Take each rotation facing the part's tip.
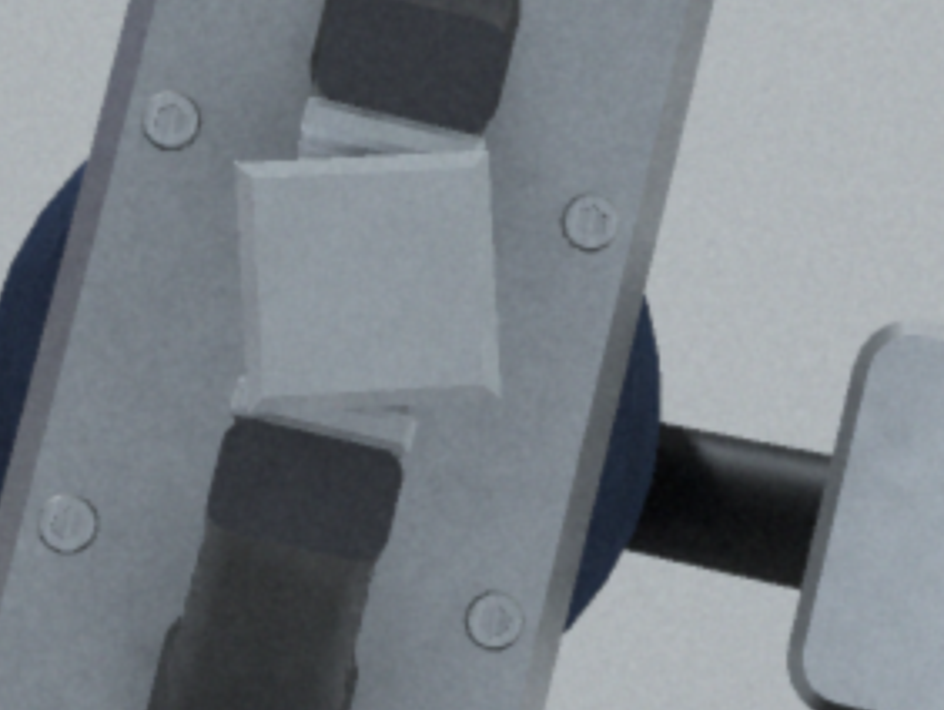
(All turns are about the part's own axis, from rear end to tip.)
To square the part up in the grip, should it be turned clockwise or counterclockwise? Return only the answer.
Clockwise
